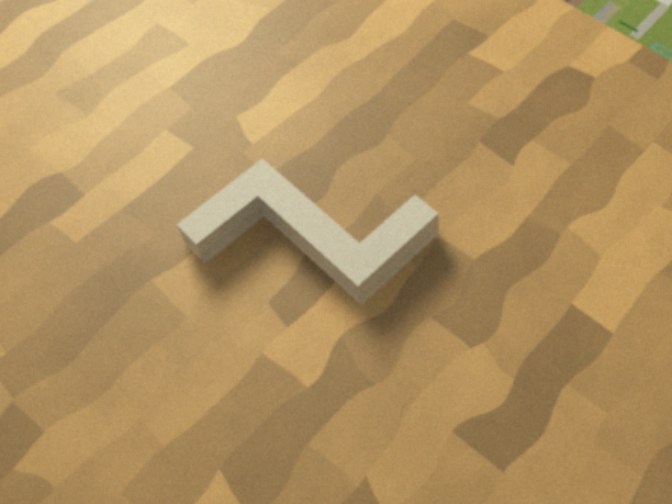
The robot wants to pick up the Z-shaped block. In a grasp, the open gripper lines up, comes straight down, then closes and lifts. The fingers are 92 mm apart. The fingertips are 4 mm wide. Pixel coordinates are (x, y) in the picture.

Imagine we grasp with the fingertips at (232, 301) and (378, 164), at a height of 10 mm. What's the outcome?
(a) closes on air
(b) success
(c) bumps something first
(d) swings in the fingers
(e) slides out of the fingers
b
